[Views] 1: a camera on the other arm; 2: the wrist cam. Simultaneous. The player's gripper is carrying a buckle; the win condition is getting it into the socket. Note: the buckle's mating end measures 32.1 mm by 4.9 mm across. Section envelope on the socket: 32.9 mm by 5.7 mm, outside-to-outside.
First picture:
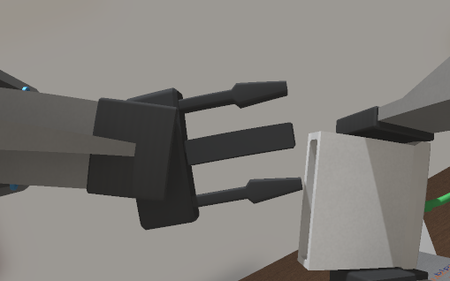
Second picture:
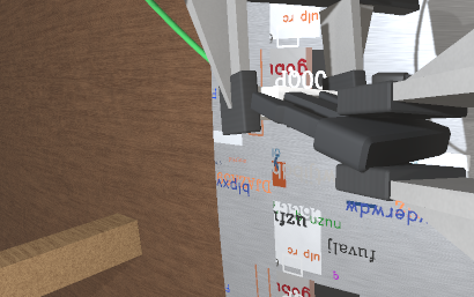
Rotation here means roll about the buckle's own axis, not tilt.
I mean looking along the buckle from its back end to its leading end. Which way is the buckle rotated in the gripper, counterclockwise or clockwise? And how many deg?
Counterclockwise, 6°
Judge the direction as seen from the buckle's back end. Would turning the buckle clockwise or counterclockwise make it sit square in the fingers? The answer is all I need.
Clockwise
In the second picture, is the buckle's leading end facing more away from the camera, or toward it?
Away
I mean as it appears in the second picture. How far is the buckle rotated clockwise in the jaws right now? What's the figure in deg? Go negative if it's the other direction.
-6
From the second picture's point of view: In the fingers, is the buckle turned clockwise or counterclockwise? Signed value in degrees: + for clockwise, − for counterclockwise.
-6
